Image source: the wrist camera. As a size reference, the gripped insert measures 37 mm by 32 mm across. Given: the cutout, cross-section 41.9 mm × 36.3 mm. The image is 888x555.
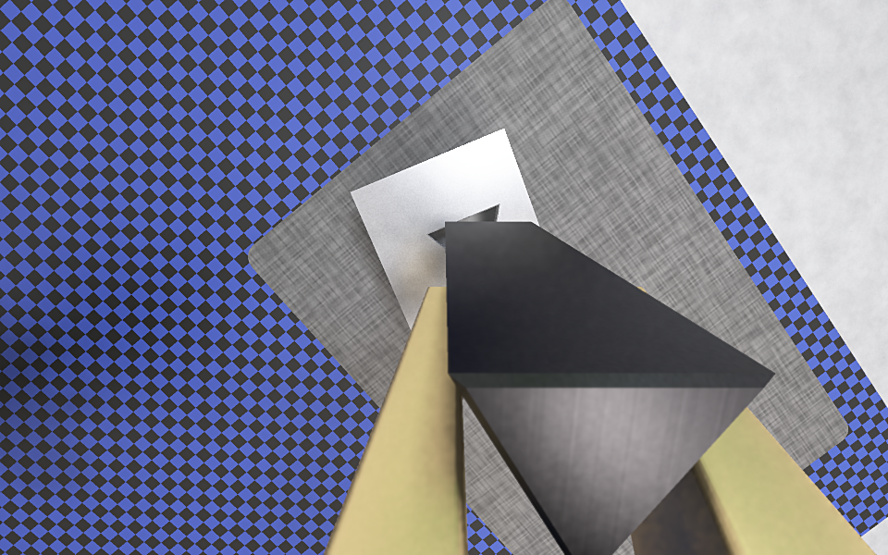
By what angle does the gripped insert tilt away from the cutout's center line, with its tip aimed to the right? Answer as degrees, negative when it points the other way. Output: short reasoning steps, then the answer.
Tip at [486, 245]
50 mm back along its center line: [503, 275]
If it were straight, that would be at [514, 255]
The difference has a component of 9.4 px to the left
At about 3.14 px/mm, that's 9.4 / 3.14 = 3.0 mm
Its back end leans asin(3.0 / 50) = 3° that way, so its tip points to the right
=> 3

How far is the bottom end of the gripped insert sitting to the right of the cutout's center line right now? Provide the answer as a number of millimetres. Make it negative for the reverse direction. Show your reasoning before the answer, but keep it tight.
Tip at [486, 245], cutout at [471, 240]
Gap along the axis ≈ 42.9 mm
Pushed straight in, it lands at [473, 240]
Its miss has a component of 2.2 px to the right
Scale that way ≈ 1.81 px/mm
Offset = 2.2 / 1.81 = 1.2 mm
=> 1.2

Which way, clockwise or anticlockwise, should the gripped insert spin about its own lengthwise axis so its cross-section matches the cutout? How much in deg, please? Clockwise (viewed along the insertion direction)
22° anticlockwise

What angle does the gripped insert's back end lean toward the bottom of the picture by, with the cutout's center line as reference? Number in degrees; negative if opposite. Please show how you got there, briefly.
Tip at [486, 245]
50 mm back along its center line: [503, 275]
If it were straight, that would be at [514, 255]
The difference has a component of 20.8 px toward the bottom of the picture
At about 3.16 px/mm, that's 20.8 / 3.16 = 6.6 mm
Its back end leans asin(6.6 / 50) = 8° that way, so its tip points toward the top of the picture
=> 8

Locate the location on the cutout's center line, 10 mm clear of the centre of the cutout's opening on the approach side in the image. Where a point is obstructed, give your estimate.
[473, 241]

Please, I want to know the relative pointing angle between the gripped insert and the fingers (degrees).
37
